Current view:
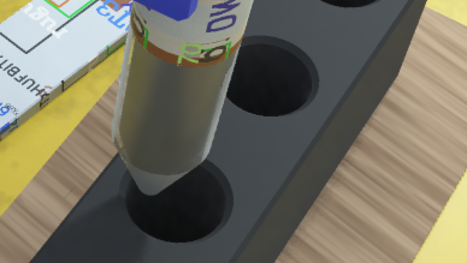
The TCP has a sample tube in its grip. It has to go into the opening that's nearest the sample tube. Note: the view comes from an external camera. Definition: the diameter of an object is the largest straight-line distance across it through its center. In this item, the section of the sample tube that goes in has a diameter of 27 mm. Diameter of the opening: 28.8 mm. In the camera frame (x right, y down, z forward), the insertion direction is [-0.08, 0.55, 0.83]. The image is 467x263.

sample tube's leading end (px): [150, 185]
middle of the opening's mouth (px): [176, 196]
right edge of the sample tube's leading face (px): [161, 187]
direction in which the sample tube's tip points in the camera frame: [-0.12, 0.54, 0.83]
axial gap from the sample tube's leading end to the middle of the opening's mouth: 1.0 mm
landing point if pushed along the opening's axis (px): [149, 187]
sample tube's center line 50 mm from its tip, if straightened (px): [167, 69]
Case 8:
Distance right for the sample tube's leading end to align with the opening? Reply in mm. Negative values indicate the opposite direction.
+7.8
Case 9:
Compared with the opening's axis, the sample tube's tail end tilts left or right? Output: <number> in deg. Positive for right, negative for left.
+2
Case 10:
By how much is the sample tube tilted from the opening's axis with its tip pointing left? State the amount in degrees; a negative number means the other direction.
+2
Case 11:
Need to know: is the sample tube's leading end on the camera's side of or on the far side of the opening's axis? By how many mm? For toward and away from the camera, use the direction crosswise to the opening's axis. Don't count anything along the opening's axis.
far side, 1.5 mm
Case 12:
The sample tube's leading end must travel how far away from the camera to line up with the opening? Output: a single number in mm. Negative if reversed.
-1.5
